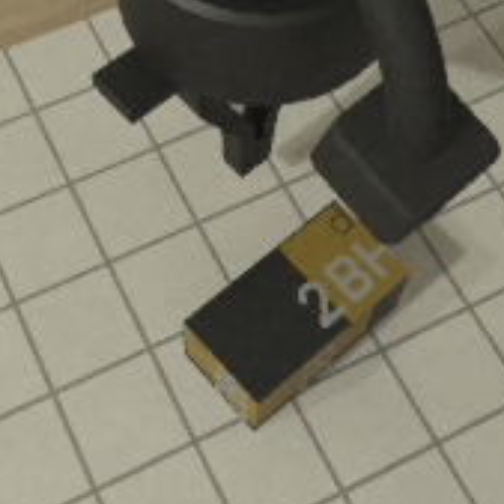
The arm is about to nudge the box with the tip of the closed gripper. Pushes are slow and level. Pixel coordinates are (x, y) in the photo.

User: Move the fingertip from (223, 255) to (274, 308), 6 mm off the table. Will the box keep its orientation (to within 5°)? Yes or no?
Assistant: Yes
